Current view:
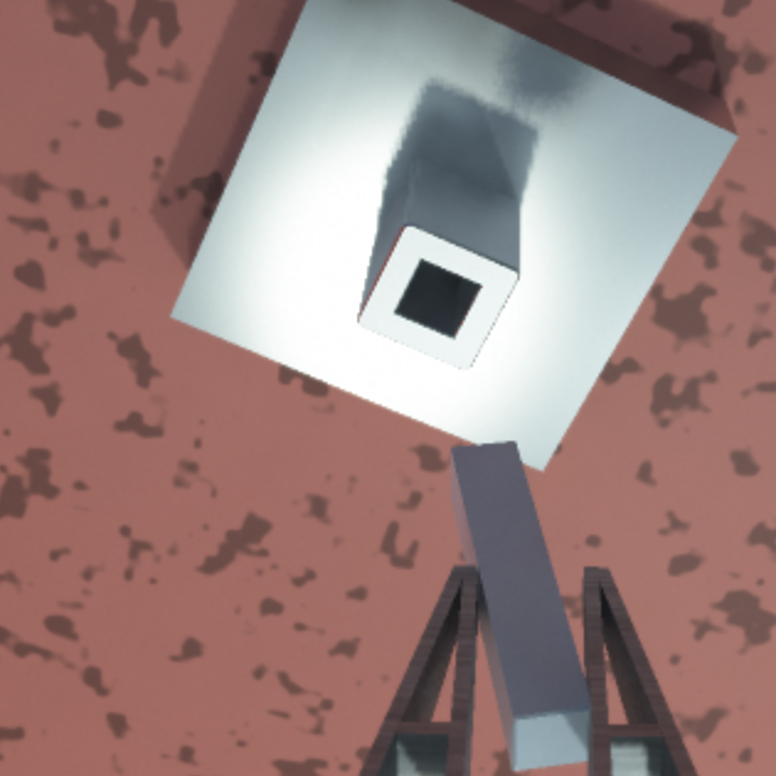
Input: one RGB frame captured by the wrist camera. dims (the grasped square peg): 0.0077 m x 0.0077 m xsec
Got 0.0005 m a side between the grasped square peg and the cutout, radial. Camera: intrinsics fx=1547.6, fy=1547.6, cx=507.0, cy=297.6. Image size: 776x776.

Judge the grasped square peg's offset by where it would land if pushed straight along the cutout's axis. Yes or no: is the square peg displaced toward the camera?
No

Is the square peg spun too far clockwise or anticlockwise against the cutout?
anticlockwise

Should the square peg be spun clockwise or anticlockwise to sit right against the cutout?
clockwise

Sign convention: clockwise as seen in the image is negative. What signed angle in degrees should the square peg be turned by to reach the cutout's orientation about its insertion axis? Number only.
-26

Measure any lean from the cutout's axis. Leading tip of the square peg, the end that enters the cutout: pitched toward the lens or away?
Toward the lens

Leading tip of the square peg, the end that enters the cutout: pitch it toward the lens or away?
Away

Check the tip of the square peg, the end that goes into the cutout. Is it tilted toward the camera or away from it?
Toward the camera

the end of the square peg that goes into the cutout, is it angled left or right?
left

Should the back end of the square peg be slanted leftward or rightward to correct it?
It should be slanted leftward.

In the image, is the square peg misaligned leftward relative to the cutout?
No

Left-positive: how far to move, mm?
7 mm

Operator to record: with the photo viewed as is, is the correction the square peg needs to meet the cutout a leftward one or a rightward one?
Leftward
